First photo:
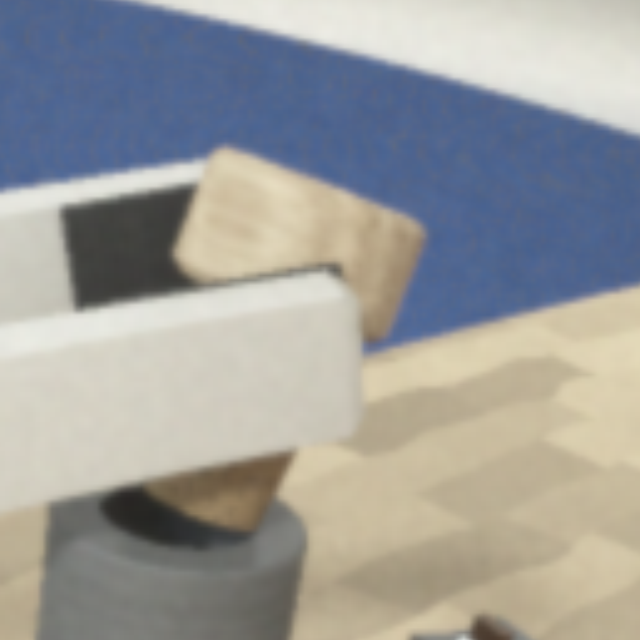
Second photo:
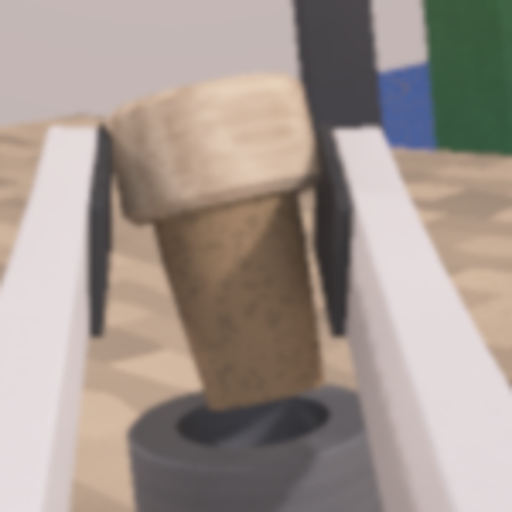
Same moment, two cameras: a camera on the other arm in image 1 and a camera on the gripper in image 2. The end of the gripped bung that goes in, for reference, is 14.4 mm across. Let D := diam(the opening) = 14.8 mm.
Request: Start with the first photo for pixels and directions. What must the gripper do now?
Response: Tilt the gripped bung's top 13 degrees to the left and 11 degrees toward the viewer, pivoting on its lower end. Shift the gripped bung 1.8 mm to the left and 1.1 mm away from the viewer. Then guide it straight in.
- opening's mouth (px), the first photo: [179, 514]
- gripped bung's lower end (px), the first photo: [200, 504]
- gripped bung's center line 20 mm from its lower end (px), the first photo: [278, 300]
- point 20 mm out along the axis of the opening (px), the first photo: [205, 309]
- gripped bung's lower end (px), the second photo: [267, 396]
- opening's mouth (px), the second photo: [253, 420]
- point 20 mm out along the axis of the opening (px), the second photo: [235, 226]
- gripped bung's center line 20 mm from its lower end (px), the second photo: [224, 203]
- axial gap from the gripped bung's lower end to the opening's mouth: 1.8 mm
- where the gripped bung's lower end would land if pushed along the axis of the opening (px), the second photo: [269, 413]
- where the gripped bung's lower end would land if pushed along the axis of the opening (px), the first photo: [198, 522]

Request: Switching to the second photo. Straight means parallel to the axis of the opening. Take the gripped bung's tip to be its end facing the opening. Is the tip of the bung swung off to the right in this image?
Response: Yes.

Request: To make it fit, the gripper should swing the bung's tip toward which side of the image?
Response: Left
